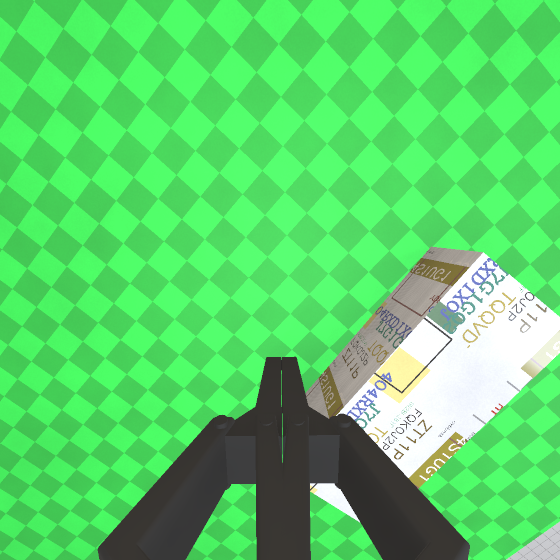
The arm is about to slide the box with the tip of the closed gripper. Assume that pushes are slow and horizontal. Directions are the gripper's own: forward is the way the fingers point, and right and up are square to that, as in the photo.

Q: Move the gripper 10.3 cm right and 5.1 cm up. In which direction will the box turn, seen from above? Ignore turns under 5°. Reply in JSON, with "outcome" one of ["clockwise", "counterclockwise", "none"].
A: {"outcome": "clockwise"}

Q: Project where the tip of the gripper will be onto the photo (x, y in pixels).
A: (494, 274)

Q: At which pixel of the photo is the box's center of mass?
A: (403, 384)

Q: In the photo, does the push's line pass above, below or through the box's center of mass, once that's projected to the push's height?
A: Above it
